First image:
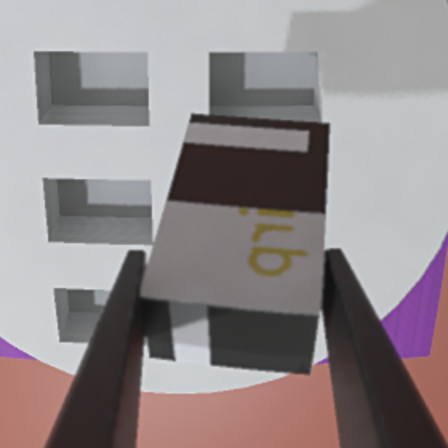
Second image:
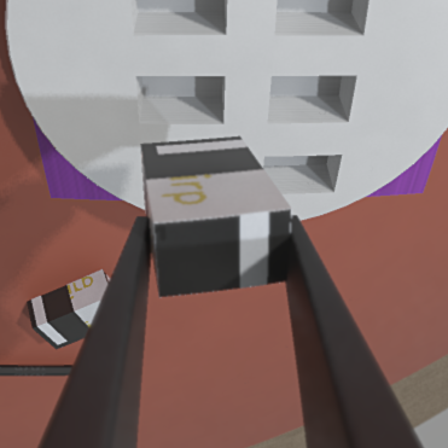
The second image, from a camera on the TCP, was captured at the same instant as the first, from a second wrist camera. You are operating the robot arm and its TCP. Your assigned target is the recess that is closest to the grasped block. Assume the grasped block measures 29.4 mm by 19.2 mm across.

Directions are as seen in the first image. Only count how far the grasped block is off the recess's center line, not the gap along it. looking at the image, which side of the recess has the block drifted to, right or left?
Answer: left

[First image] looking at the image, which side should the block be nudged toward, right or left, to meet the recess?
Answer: right

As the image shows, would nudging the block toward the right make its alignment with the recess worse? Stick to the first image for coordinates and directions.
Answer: No

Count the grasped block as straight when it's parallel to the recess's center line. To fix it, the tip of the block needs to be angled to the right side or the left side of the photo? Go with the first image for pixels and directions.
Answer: It needs to be angled to the left side.

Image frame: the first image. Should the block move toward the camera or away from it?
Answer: toward

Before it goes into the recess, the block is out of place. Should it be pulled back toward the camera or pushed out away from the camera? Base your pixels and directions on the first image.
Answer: Pulled back

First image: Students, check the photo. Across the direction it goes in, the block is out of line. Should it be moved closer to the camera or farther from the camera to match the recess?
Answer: Closer

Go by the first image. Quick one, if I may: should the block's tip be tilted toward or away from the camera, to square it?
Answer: Away
